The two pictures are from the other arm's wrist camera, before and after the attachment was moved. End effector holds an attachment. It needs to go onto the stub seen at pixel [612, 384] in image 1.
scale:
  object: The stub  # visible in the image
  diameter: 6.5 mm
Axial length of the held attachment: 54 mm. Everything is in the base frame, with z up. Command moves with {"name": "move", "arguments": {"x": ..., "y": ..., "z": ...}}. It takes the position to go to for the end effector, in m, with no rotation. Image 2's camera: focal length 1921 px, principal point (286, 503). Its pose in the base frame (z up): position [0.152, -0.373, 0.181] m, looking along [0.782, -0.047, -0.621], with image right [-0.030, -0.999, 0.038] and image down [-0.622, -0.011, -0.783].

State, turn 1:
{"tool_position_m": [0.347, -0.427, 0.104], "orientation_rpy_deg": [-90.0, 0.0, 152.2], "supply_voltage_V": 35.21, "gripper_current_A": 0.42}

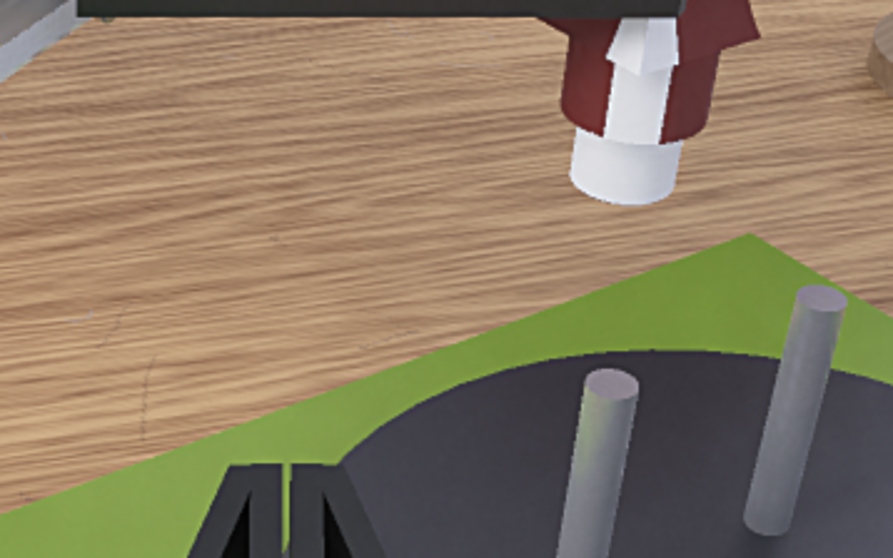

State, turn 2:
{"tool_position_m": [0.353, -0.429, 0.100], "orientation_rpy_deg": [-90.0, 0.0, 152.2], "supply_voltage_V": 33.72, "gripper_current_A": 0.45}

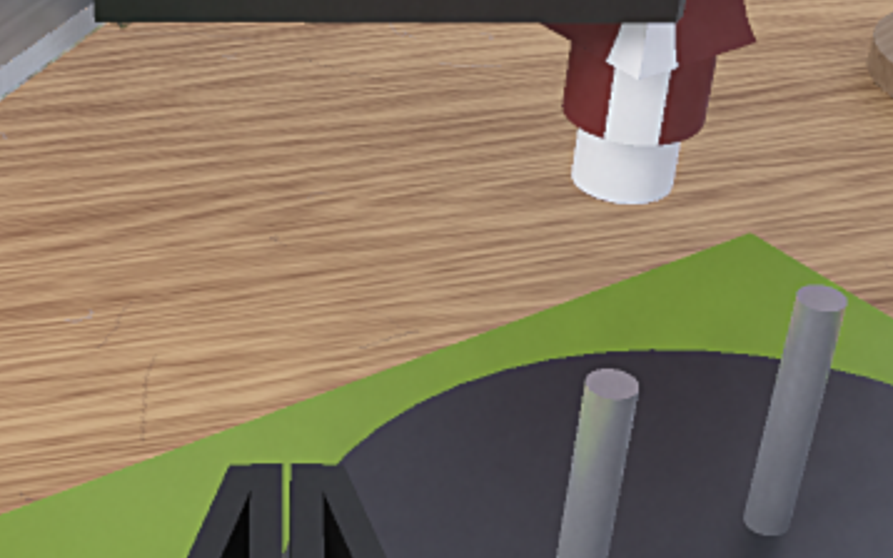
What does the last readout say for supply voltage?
33.72 V
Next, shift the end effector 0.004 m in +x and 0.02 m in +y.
{"name": "move", "arguments": {"x": 0.357, "y": -0.409, "z": 0.100}}
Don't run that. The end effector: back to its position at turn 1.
{"name": "move", "arguments": {"x": 0.347, "y": -0.427, "z": 0.104}}
